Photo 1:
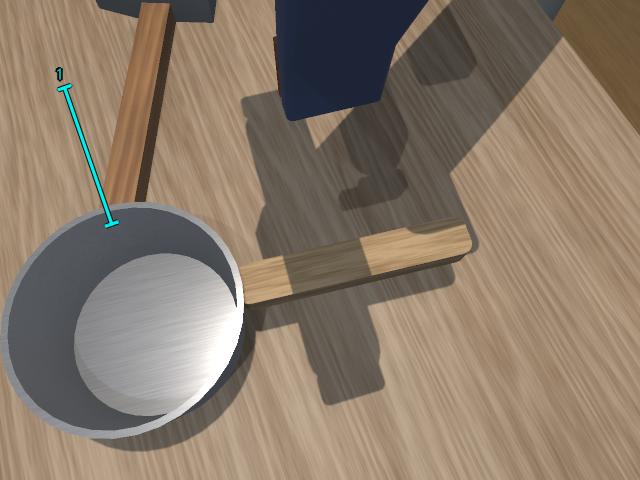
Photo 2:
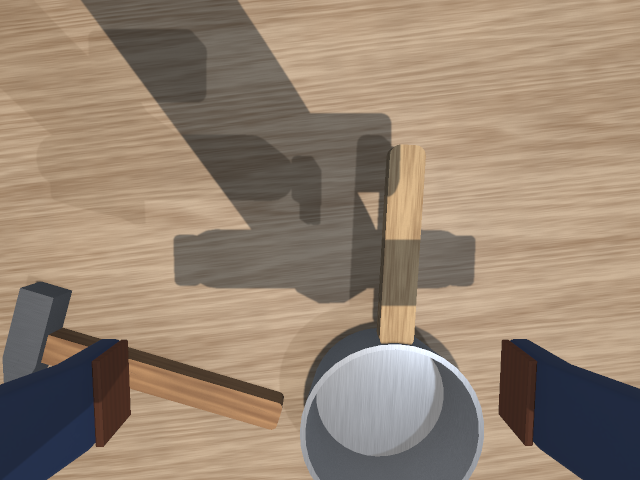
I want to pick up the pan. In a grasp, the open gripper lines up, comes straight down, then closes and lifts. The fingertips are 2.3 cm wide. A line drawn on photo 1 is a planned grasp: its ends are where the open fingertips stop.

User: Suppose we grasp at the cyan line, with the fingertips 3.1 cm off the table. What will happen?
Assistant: A finger hits the pan on the way in.
